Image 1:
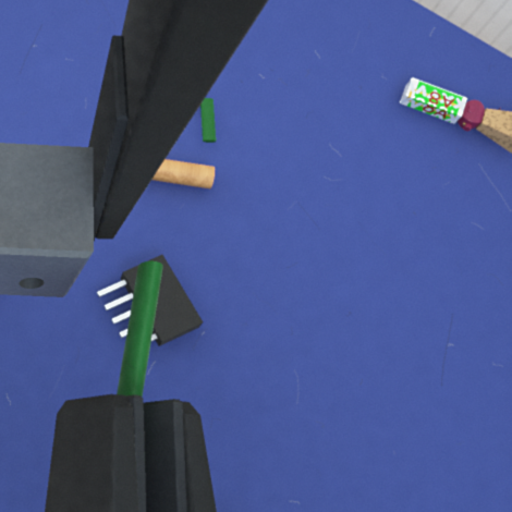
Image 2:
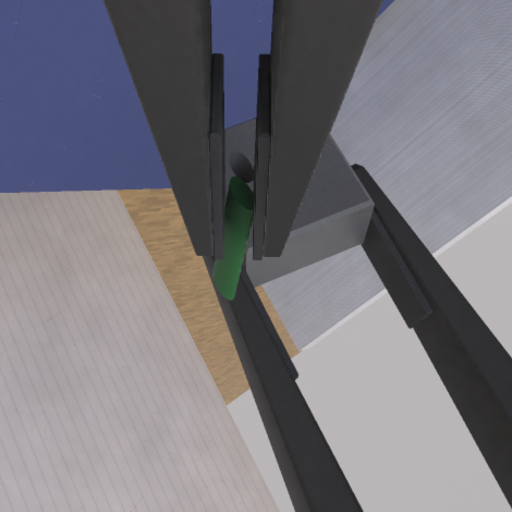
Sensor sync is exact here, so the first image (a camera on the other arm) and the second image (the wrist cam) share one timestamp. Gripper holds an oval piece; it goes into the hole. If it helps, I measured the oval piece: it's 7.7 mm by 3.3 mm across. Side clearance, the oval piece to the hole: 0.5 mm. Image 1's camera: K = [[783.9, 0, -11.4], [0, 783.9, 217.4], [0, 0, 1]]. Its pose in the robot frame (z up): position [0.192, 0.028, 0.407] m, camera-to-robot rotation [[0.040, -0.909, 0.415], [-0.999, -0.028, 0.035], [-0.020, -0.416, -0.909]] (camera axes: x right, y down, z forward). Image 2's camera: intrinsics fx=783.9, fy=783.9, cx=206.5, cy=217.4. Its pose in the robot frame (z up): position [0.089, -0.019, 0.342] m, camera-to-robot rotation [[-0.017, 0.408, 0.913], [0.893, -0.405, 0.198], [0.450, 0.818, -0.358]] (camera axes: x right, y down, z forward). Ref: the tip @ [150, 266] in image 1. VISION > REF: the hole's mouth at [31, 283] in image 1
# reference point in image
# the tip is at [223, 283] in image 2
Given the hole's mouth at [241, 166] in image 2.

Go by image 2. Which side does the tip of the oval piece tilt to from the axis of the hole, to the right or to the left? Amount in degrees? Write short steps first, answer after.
Tip at [223, 283]
20 mm back along its center line: [236, 222]
If it were straight, that would be at [221, 234]
The difference has a component of 15.1 px to the right
At about 5.75 px/mm, that's 15.1 / 5.75 = 2.6 mm
Its back end leans asin(2.6 / 20) = 7° that way, so its tip points to the left
Answer: 7 degrees left

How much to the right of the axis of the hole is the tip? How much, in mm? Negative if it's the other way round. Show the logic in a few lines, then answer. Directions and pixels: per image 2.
Tip at [223, 283], hole at [241, 166]
Gap along the axis ≈ 2.6 mm
Pushed straight in, it lands at [223, 289]
Its miss has a component of 19.6 px to the left
Scale that way ≈ 4.83 px/mm
Offset = 19.6 / 4.83 = 4.1 mm
Answer: -4.1

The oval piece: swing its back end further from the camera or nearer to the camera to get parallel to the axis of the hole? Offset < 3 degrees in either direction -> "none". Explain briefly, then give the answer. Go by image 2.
Tip at [223, 283]
20 mm back along its center line: [236, 222]
If it were straight, that would be at [221, 234]
The difference has a component of 12.3 px further from the camera
At about 5.01 px/mm, that's 12.3 / 5.01 = 2.5 mm
Its back end leans asin(2.5 / 20) = 7° that way, so its tip points nearer to the camera
Answer: nearer

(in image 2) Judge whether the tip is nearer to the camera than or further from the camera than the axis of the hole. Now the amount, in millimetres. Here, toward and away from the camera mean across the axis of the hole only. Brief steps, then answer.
Image 2: tip at [223, 283], hole at [241, 166]
Image 1: tip at [150, 266], hole at [31, 283]
Let g be the gap along the axis, d the offset away from image 2's camera, and s the offset to the right in image 2
s ≈ -4.0 mm
In image 2 it looks -22.8 mm out along the axis: 0.56 g + 0.83 d + 0.02 s = -22.8
In image 1 it looks -2.9 mm out along the axis: 0.97 g + 0.2 d - 0.11 s = -2.9
Solving: g = 2.6 mm, d = -29.1 mm
Answer: 29.1 mm nearer

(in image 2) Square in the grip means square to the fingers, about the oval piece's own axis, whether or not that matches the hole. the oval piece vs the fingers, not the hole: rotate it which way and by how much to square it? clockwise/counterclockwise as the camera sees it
clockwise, 26°

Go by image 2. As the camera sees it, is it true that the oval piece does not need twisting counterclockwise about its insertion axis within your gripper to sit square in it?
Yes
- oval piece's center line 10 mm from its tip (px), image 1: [139, 333]
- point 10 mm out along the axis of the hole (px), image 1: [30, 339]
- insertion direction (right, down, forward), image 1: [0.04, -0.95, 0.30]
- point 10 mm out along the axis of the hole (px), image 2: [241, 139]
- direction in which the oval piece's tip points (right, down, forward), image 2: [-0.10, 0.60, 0.79]
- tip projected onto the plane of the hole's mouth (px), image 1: [149, 249]

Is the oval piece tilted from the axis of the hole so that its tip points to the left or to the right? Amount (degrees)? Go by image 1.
10 degrees right

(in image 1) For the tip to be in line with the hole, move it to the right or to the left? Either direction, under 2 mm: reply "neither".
left

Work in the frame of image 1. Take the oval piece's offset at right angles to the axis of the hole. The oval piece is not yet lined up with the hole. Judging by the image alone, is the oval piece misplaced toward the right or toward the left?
Toward the right
